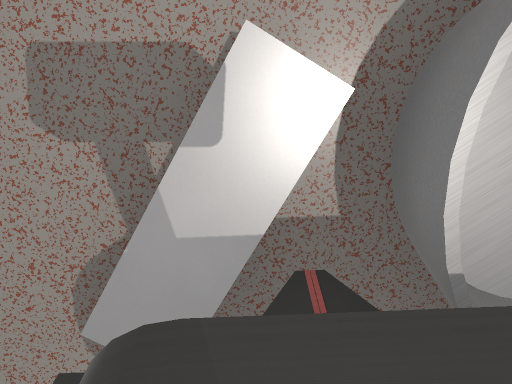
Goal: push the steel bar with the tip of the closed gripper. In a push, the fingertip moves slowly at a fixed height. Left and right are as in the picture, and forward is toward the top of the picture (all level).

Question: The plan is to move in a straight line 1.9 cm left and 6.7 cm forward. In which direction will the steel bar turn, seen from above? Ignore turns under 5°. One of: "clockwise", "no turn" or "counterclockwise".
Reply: counterclockwise

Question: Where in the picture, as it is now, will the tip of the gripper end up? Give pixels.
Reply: (259, 85)

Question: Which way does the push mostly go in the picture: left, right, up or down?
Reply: up

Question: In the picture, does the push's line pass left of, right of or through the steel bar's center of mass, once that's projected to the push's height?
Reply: Right of it
